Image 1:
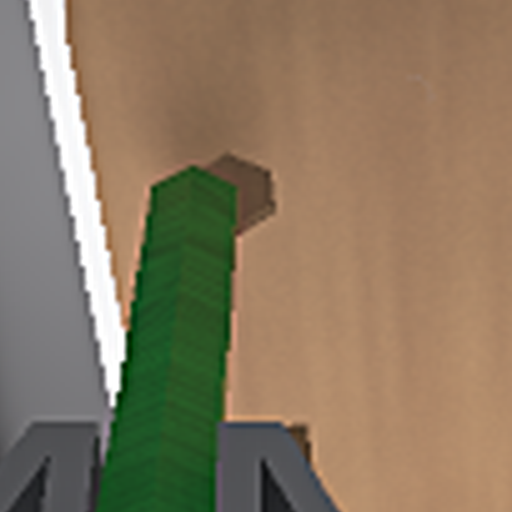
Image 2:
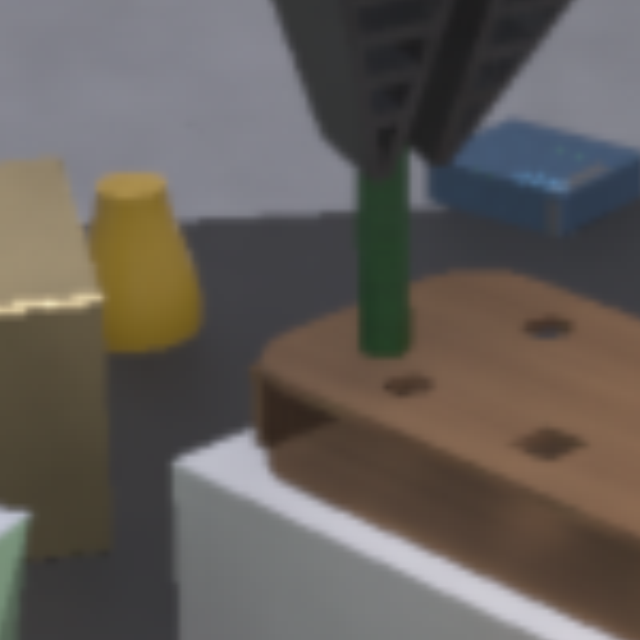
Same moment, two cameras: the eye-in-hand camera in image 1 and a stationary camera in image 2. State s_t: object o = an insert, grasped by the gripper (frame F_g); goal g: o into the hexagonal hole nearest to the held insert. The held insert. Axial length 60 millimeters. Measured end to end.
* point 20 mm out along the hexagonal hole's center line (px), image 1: [222, 310]
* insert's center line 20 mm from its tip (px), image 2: [383, 239]
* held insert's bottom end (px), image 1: [194, 207]
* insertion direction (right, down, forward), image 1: [0.03, -0.57, 0.82]
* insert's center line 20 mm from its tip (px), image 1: [180, 331]
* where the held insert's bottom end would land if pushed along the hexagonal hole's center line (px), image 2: [386, 386]
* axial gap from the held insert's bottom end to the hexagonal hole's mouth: 6.6 mm
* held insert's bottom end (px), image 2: [385, 349]
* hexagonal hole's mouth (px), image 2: [409, 385]
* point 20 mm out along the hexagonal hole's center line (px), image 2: [406, 275]
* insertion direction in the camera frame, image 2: [0.02, 0.98, 0.20]

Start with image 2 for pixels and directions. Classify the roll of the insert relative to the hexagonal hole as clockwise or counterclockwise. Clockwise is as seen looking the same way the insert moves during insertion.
clockwise

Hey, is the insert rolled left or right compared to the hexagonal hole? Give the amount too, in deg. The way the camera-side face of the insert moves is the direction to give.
6 degrees left
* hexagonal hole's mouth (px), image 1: [232, 195]
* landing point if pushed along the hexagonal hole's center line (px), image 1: [199, 173]

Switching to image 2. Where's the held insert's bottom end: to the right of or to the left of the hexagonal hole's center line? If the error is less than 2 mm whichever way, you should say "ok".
left

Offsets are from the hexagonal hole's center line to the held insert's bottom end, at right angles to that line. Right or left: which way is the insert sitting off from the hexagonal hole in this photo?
left
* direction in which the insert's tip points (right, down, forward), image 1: [0.02, -0.56, 0.83]
